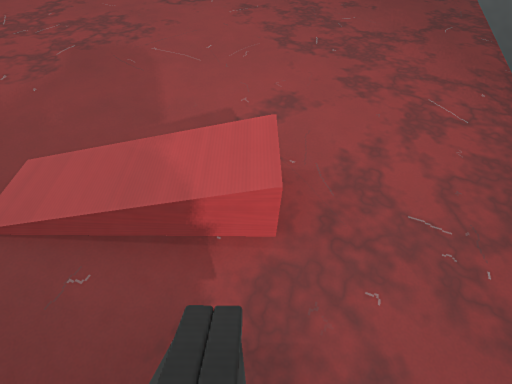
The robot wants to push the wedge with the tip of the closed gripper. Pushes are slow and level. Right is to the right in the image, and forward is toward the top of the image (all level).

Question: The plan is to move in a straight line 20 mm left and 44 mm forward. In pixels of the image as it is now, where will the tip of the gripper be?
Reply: [173, 191]

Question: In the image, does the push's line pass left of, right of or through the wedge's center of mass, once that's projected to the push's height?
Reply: Through it

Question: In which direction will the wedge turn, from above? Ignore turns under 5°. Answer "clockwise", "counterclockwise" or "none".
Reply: none

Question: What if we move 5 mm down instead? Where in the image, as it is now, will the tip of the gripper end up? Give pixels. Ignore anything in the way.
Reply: [216, 322]

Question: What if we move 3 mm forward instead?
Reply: [215, 306]
